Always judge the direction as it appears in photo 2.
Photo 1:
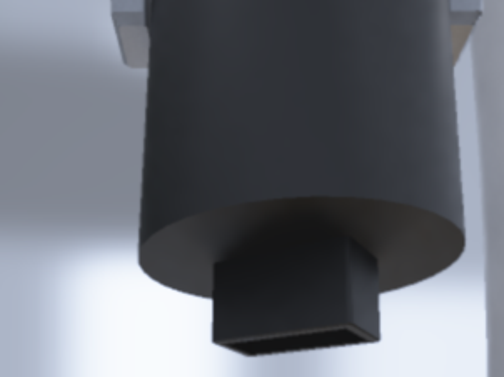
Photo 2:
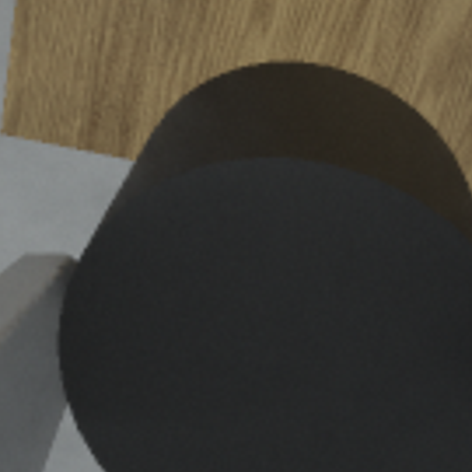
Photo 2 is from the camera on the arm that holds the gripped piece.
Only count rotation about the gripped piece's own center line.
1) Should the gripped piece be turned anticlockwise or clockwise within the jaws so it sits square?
anticlockwise
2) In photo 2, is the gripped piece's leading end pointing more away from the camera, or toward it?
away
